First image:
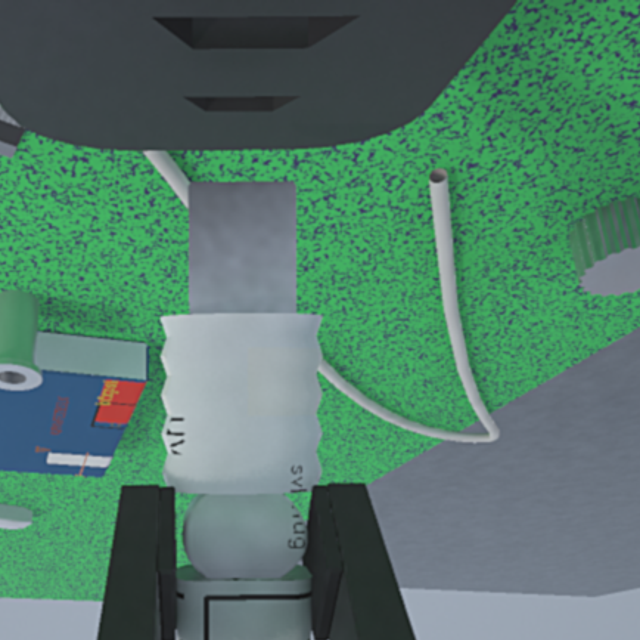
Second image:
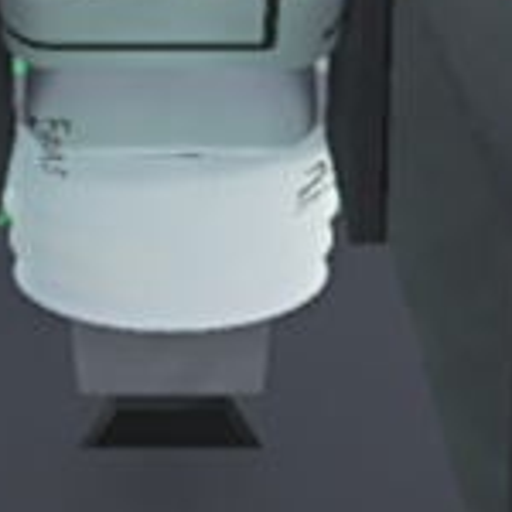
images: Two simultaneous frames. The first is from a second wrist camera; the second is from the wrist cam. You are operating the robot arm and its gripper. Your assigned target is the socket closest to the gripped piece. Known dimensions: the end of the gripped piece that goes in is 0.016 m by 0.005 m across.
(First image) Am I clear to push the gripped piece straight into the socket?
Yes. It's lined up and straight, so guide it straight in.
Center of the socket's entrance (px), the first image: (240, 104)
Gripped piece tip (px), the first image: (241, 185)
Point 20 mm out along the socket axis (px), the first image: (241, 239)
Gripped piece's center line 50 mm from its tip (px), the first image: (242, 513)
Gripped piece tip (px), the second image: (170, 367)
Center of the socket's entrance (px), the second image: (170, 418)
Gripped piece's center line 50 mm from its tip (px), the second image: (170, 67)
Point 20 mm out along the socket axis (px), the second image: (170, 330)
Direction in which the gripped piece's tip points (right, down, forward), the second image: [0.00, 0.64, 0.77]
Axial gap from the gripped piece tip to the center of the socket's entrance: 12 mm
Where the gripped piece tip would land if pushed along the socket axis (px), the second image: (170, 418)
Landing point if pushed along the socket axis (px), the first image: (240, 104)
